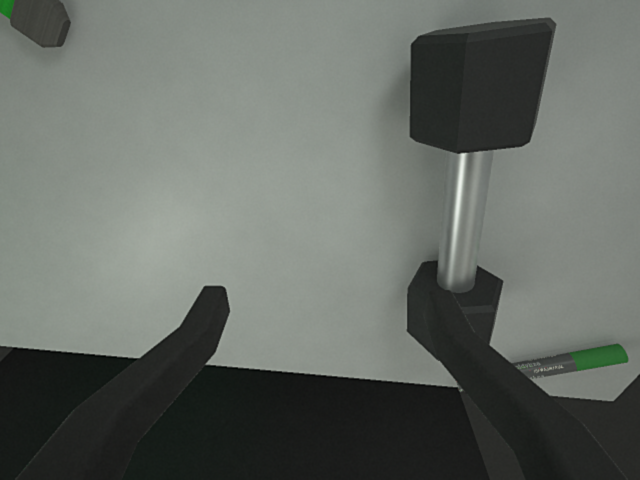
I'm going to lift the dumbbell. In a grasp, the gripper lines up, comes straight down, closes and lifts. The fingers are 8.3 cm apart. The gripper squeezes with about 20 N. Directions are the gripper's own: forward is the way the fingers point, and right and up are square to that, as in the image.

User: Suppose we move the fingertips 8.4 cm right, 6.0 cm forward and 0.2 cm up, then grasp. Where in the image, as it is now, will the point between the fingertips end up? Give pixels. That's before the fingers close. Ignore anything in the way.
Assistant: (477, 229)

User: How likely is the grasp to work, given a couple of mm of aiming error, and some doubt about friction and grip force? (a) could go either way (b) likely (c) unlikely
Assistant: c
